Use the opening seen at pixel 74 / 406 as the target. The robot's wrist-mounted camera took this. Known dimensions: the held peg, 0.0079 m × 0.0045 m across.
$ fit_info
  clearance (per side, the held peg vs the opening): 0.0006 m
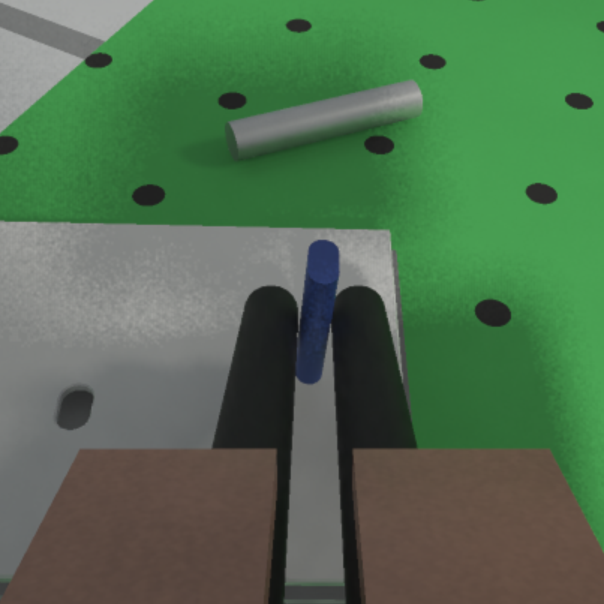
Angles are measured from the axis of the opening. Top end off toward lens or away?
toward
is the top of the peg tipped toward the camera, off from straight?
yes
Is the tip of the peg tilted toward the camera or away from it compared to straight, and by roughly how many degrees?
Away from the camera, 7°
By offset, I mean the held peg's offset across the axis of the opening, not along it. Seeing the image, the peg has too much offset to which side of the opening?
The right
